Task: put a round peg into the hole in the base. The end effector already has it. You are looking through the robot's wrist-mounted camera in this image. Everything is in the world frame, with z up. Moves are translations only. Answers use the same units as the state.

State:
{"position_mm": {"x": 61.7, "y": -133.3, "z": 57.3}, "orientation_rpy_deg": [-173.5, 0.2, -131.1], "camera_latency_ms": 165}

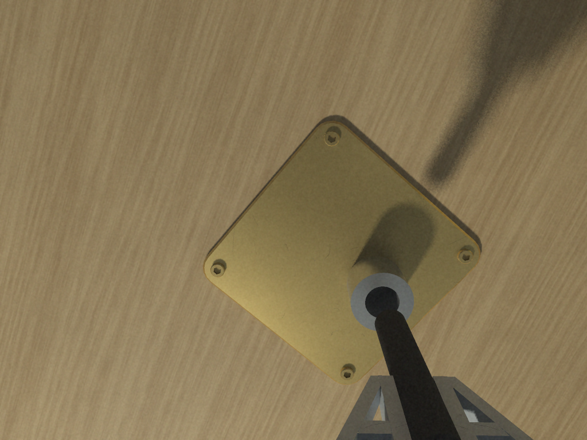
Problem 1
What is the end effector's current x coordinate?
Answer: 61.7
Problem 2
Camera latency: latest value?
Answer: 165 ms
